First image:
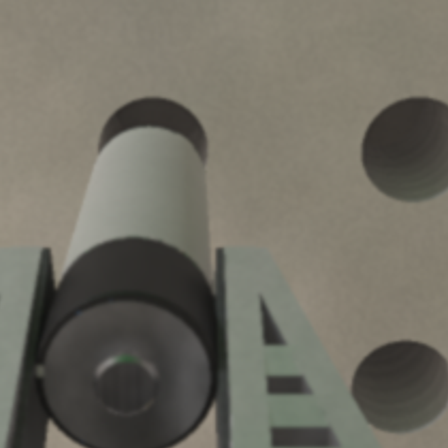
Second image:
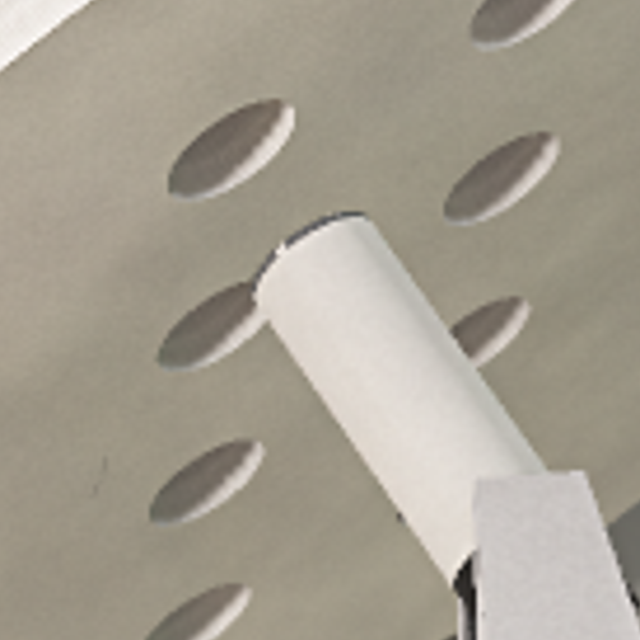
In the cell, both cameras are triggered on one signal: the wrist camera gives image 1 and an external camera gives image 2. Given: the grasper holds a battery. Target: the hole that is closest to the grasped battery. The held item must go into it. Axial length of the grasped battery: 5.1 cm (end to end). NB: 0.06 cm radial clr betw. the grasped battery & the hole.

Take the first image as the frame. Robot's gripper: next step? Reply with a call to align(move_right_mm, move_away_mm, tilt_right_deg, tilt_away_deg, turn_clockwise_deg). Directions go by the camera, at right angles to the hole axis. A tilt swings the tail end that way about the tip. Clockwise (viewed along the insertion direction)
align(0.0, 0.4, 0, 0, 0)
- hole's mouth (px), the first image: (153, 150)
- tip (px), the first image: (149, 179)
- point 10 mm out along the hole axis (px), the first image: (150, 172)
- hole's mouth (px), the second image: (231, 150)
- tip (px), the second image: (308, 254)
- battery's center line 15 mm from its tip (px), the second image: (387, 368)
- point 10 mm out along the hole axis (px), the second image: (282, 223)
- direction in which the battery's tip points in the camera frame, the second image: [-0.53, -0.73, 0.44]
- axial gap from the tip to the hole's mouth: 14.4 mm
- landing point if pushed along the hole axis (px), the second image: (234, 148)
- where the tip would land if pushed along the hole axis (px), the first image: (153, 147)
